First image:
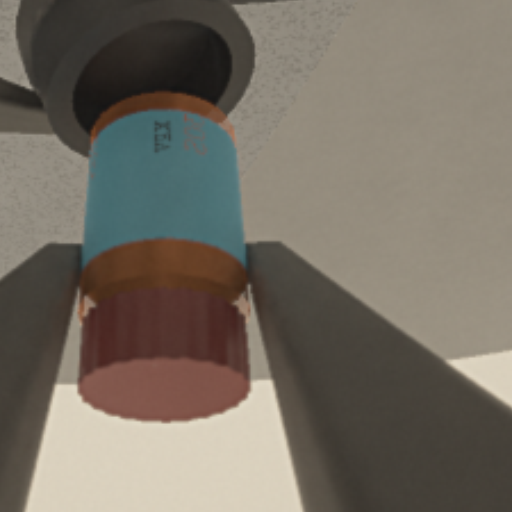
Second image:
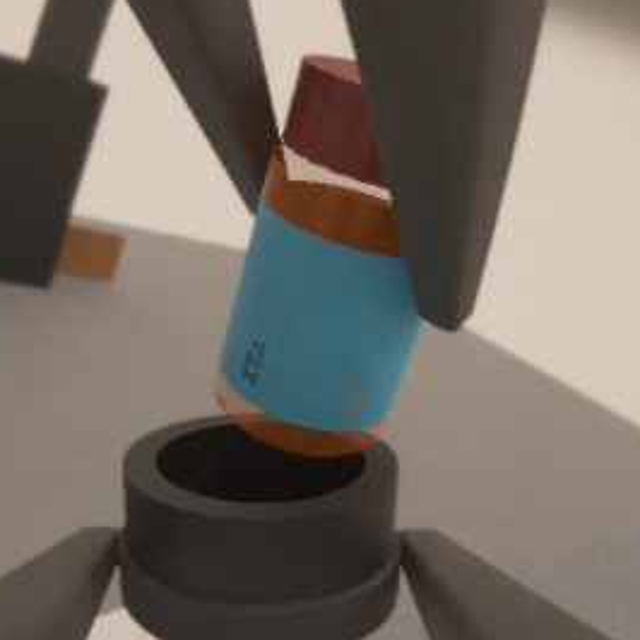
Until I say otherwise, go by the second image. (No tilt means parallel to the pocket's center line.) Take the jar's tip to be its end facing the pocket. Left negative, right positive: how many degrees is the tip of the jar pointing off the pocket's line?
-14°
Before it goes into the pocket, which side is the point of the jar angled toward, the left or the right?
It's angled toward the left.
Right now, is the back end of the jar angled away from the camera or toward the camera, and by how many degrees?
Toward the camera, 13 degrees
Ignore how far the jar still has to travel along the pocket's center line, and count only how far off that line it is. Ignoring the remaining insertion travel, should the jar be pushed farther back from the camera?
No.
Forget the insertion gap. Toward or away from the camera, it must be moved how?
Toward the camera
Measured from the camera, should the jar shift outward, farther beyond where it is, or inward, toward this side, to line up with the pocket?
Inward
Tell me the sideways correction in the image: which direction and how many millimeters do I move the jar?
Left, 5.6 mm
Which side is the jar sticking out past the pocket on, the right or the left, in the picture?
right
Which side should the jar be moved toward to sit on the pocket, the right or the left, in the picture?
left
